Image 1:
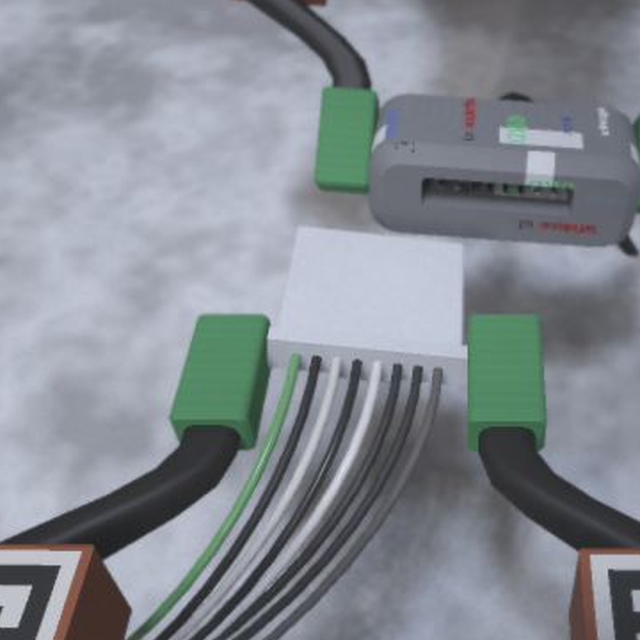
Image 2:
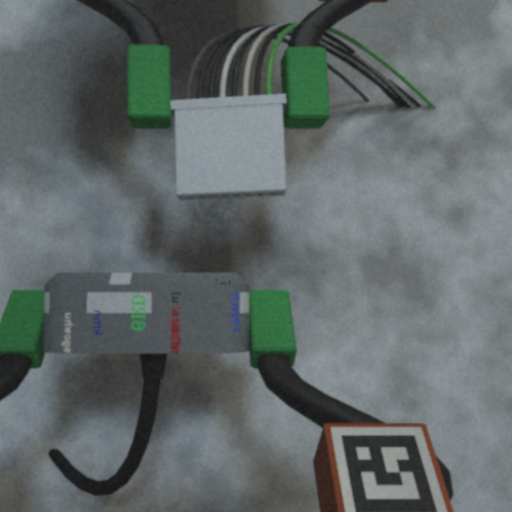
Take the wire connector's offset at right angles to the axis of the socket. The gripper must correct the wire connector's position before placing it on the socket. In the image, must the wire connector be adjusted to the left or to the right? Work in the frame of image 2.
To the left
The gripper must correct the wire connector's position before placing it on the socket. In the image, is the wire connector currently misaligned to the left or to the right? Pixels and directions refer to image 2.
To the right
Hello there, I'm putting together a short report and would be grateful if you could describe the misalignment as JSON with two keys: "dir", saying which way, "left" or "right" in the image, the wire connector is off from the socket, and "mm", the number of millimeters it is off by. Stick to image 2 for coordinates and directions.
{"dir": "right", "mm": 16}
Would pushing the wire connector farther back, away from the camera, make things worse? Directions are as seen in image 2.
No
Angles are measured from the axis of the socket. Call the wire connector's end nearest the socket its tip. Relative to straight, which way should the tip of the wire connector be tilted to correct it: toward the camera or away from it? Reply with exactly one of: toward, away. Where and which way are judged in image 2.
away
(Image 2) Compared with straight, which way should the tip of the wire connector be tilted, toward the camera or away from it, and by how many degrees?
Away from the camera, 2.7°
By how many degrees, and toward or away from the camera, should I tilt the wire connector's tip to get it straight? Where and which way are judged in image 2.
2.7 degrees, away from the camera.
